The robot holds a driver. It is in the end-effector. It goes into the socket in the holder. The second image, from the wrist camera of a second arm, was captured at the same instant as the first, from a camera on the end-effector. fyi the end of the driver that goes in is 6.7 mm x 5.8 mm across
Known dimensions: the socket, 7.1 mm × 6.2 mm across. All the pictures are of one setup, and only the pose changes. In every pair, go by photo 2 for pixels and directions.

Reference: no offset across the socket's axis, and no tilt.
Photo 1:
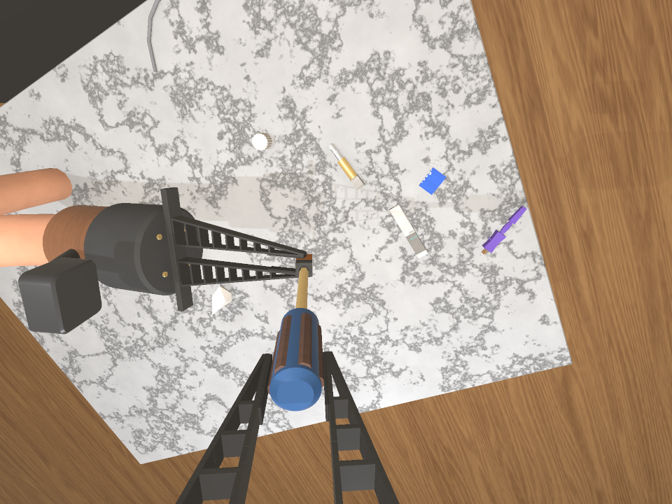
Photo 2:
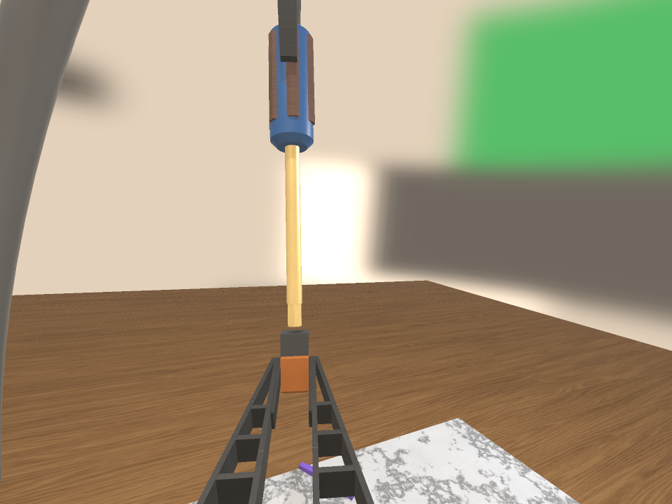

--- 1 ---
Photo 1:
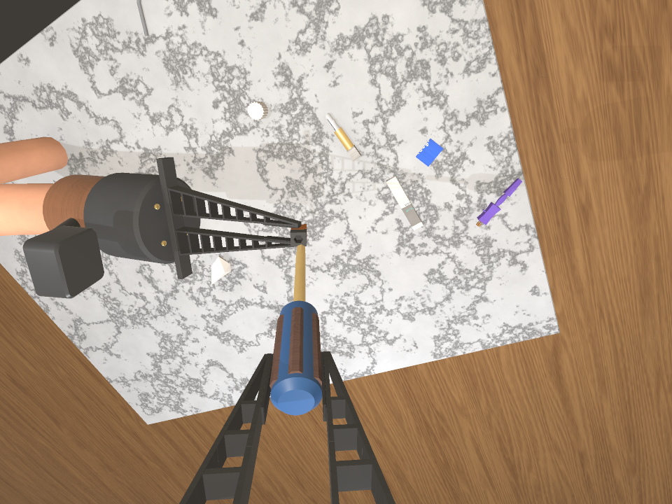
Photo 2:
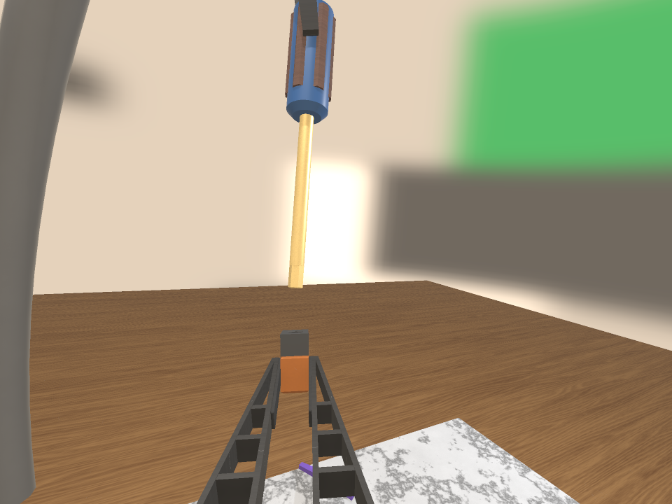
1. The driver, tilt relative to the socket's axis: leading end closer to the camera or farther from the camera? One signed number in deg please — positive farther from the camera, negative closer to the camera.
-1

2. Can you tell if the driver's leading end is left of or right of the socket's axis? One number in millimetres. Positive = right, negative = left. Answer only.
0.4

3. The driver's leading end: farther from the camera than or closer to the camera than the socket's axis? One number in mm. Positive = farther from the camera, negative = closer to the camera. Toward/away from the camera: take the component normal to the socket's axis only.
2.5
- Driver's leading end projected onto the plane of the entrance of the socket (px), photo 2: (295, 330)

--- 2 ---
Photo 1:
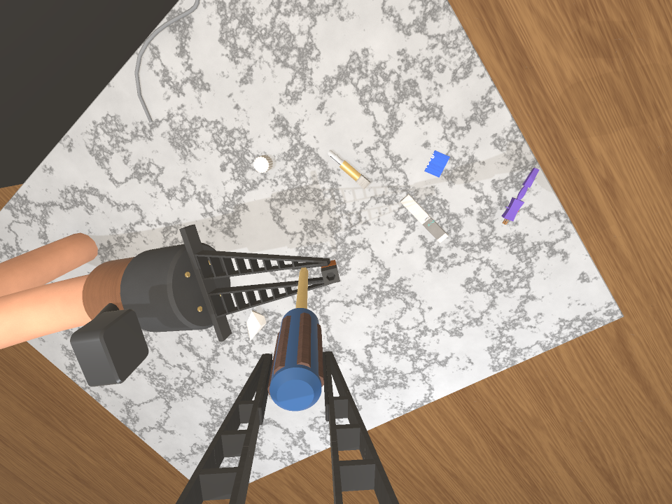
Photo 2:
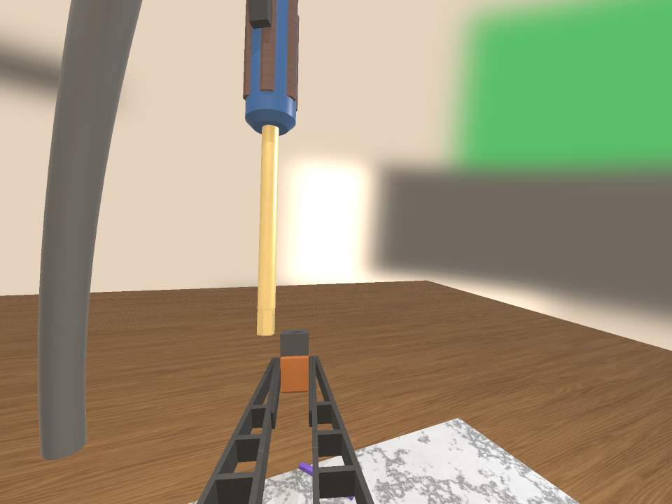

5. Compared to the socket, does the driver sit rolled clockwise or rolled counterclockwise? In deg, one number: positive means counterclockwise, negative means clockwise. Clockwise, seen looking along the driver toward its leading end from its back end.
-10

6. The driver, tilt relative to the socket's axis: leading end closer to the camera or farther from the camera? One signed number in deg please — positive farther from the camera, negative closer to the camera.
1

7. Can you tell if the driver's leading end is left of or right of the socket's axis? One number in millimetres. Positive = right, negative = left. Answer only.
-11.6

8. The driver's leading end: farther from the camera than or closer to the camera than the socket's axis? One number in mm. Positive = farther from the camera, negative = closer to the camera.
-17.9
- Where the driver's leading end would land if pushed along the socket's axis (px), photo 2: (265, 339)

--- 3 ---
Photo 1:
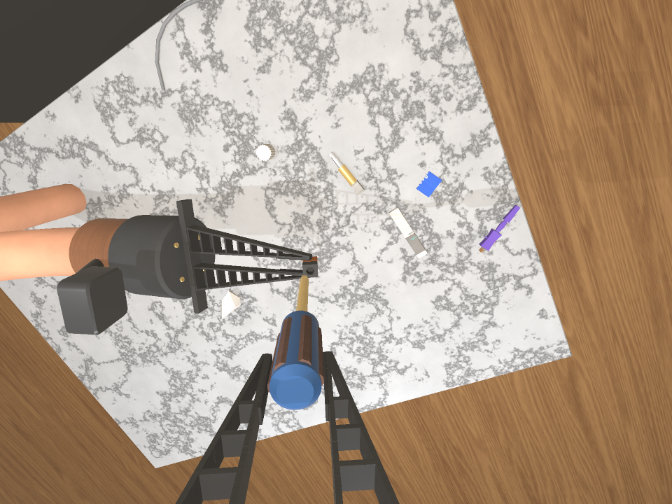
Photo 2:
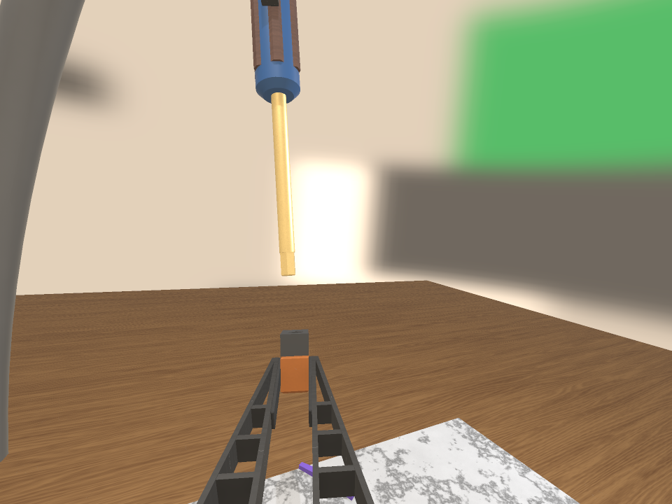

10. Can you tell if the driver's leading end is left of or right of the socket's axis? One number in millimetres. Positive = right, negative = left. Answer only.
-2.4

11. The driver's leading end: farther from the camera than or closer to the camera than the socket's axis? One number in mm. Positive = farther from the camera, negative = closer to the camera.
-4.1
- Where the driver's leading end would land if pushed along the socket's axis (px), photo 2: (289, 333)

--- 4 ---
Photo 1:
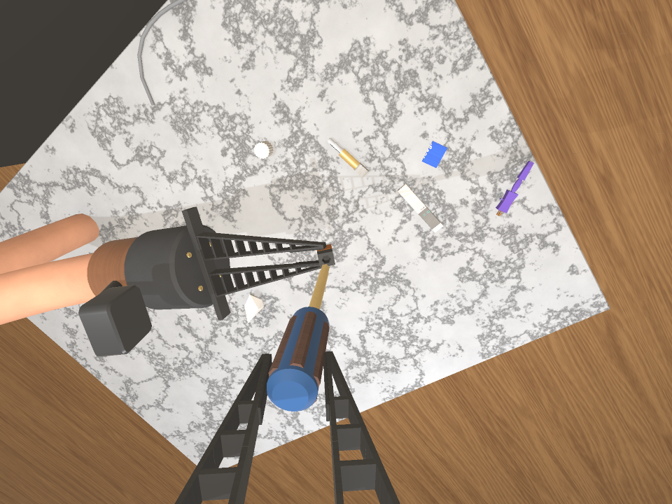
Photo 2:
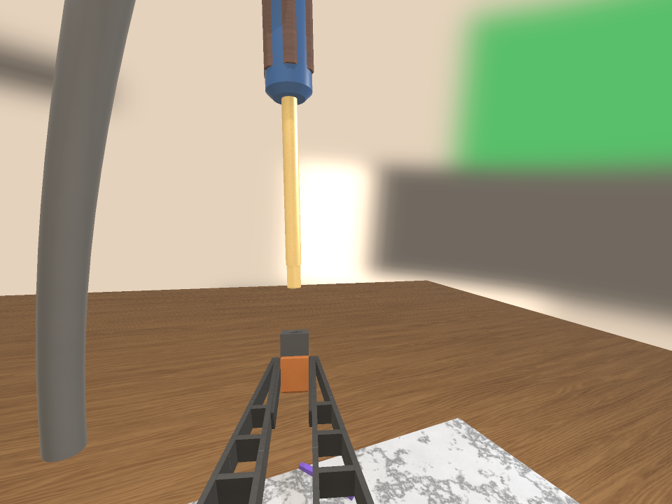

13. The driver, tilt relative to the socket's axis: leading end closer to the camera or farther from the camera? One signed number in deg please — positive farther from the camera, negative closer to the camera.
8

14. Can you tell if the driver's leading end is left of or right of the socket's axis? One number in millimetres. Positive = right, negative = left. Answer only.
0.0

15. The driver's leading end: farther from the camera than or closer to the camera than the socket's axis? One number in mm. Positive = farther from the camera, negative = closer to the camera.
-1.5
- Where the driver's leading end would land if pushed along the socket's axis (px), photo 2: (294, 332)
